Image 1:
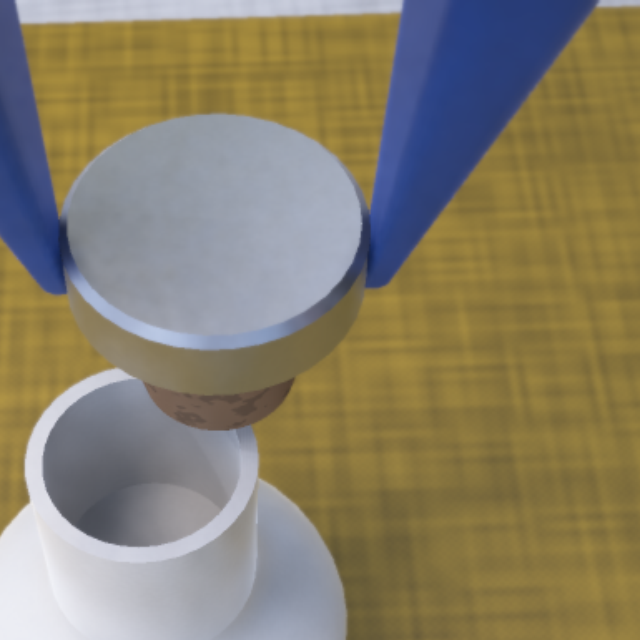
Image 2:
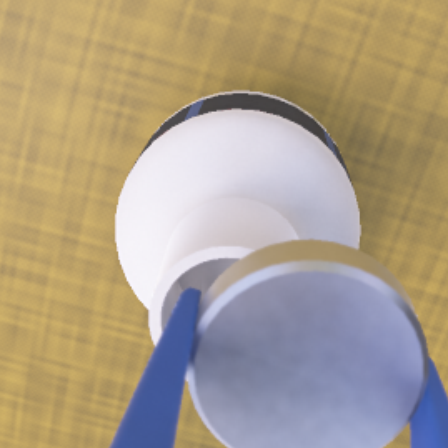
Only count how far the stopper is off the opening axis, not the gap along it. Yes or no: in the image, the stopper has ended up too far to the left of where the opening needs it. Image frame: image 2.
No

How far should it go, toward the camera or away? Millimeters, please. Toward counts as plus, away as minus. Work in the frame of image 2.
-7 mm

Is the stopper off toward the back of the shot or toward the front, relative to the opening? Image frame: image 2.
Toward the front

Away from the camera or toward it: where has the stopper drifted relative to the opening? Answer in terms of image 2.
Toward it
